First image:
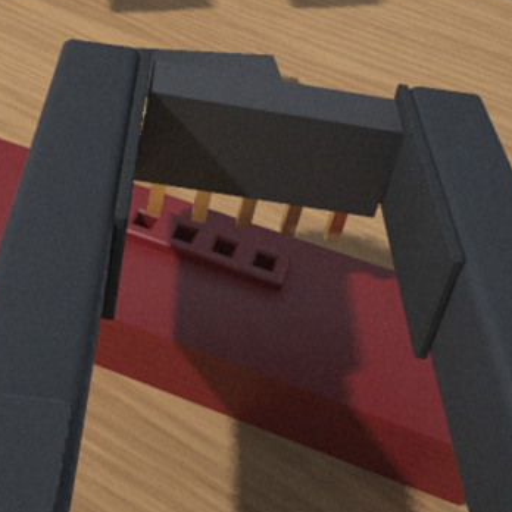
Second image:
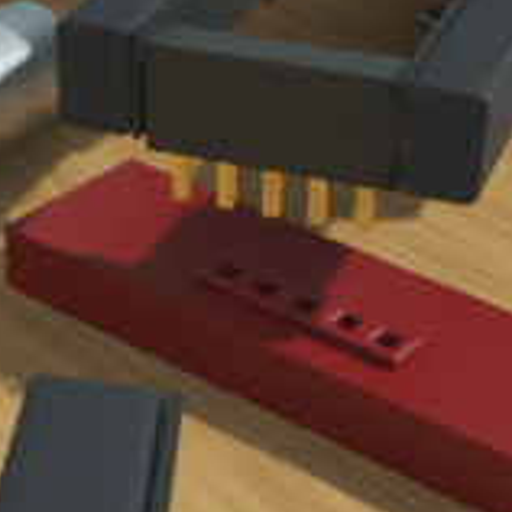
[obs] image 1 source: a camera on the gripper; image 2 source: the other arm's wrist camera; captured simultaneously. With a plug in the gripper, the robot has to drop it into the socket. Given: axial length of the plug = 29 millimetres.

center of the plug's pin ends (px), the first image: (242, 223)
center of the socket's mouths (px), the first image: (184, 232)
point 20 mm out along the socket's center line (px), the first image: (199, 148)
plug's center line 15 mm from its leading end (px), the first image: (260, 159)
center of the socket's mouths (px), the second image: (306, 302)
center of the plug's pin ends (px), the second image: (271, 212)
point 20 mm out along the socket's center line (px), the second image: (313, 196)
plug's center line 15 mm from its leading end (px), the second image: (273, 129)
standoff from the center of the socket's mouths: 11 mm
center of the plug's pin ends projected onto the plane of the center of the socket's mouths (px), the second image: (268, 268)
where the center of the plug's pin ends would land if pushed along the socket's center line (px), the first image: (233, 268)
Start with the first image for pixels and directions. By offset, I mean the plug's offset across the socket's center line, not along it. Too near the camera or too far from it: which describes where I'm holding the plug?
Too near the camera.
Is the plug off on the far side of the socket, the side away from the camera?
No
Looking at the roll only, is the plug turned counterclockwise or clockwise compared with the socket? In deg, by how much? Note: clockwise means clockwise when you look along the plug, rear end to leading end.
counterclockwise, 17°
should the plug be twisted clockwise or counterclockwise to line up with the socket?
clockwise
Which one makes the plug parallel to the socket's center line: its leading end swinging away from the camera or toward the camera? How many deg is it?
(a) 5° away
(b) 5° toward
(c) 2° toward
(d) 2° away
c
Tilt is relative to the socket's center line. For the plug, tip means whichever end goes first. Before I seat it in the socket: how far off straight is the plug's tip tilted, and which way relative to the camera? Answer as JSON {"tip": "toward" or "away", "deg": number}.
{"tip": "away", "deg": 2}
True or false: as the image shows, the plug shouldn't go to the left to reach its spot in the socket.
False
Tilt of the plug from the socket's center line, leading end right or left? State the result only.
left
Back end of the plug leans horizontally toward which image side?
Right
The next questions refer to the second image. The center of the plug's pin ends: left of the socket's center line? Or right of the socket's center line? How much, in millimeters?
left, 7 mm
